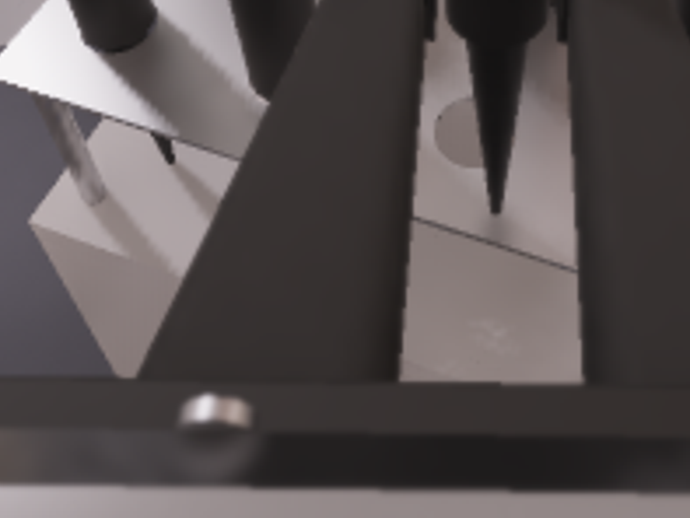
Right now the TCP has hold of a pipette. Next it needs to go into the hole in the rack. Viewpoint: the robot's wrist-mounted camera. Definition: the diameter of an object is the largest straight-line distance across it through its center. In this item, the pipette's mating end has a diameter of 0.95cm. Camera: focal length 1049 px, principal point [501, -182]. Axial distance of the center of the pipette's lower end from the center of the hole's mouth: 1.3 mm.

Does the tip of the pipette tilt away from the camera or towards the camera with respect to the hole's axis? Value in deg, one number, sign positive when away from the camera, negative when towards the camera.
-2
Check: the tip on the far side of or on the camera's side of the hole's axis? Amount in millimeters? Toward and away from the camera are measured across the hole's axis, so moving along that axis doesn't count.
Camera's side, 15.3 mm
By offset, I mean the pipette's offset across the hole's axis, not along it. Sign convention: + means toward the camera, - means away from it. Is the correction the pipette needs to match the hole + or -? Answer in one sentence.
The correction is -.
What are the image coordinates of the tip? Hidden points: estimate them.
[496, 210]
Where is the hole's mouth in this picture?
[475, 130]
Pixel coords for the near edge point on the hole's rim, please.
[475, 168]
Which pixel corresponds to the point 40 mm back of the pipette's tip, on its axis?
[497, 47]
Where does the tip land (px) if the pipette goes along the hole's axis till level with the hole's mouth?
[496, 214]
